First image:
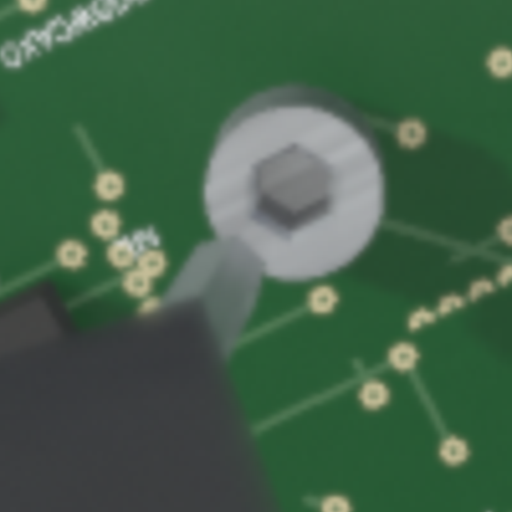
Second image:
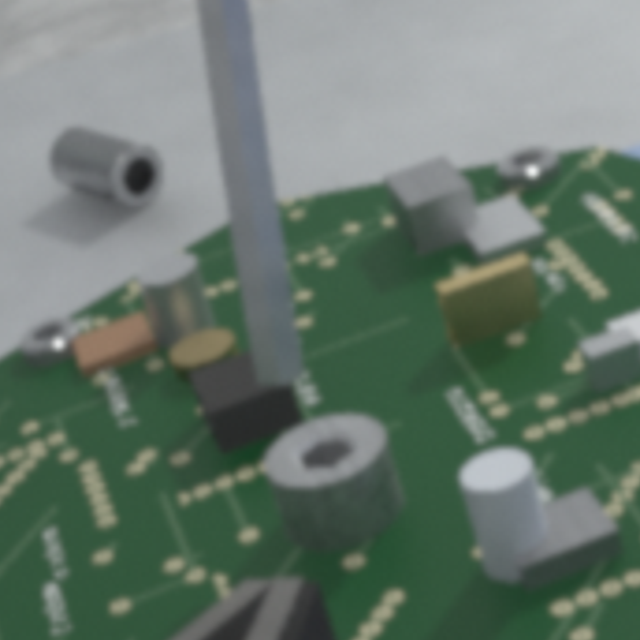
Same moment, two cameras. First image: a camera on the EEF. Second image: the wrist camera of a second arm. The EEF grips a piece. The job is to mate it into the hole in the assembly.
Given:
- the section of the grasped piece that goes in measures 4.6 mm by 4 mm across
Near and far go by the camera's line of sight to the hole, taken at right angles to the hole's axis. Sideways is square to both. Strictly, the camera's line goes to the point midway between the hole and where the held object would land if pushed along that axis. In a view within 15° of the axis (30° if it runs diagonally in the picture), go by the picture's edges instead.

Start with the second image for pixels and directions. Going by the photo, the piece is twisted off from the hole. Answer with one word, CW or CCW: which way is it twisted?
CW
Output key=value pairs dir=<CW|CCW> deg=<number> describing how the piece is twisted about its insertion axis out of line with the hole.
dir=CW deg=11
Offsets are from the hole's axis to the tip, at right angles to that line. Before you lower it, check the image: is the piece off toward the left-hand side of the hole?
Yes
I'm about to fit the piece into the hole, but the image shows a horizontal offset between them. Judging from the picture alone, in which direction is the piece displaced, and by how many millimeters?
Left, 1.8 mm.
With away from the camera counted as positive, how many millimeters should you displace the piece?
-4.7 mm
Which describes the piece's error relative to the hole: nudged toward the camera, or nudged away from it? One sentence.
It's nudged away from the camera.
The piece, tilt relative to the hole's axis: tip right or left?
left
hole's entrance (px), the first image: (294, 193)
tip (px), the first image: (228, 271)
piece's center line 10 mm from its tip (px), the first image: (210, 302)
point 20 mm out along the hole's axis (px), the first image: (284, 281)
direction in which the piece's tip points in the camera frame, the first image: [0.05, -0.12, 0.99]
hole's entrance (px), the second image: (324, 449)
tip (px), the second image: (280, 375)
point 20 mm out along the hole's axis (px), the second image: (264, 240)
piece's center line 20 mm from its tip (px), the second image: (244, 155)
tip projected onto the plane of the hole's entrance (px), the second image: (296, 429)
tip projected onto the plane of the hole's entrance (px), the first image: (232, 247)
